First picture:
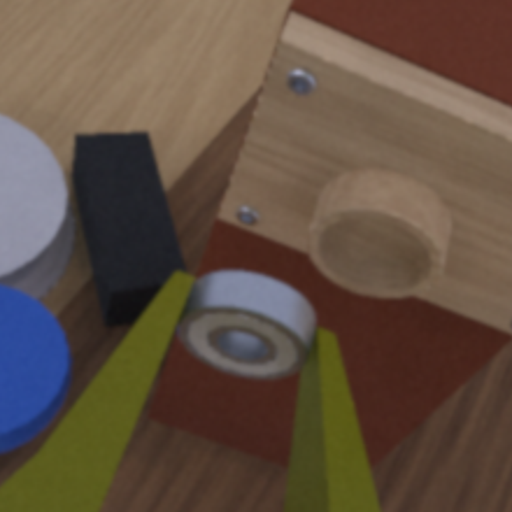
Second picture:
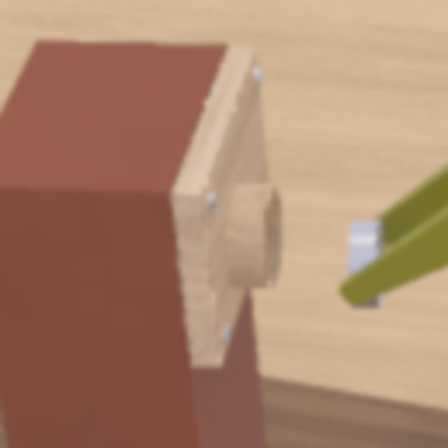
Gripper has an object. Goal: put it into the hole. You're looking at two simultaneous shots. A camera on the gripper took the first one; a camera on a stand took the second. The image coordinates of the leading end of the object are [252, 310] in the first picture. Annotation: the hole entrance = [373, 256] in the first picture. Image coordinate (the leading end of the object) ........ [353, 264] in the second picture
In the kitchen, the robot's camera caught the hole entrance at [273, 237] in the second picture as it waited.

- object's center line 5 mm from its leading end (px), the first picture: [244, 337]
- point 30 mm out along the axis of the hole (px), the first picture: [337, 399]
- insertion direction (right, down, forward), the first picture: [0.22, -0.80, 0.56]
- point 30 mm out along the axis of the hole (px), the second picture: [395, 241]
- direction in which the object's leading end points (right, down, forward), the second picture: [-1.00, -0.02, 0.10]
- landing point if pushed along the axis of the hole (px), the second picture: [259, 261]
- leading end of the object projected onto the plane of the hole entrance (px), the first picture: [288, 206]

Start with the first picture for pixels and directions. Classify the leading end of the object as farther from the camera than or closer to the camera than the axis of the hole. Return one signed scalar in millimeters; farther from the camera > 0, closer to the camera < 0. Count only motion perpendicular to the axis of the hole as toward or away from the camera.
-6.6

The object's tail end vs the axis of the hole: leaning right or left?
right

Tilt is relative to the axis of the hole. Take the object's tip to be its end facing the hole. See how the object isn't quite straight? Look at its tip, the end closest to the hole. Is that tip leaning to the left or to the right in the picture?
Left

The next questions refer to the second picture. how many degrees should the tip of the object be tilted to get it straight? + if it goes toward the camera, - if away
-3°

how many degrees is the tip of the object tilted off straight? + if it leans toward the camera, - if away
+3°

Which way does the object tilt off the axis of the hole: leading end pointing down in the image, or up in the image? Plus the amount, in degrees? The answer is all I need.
2° down

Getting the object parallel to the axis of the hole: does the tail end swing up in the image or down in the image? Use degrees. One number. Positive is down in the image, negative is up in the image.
2
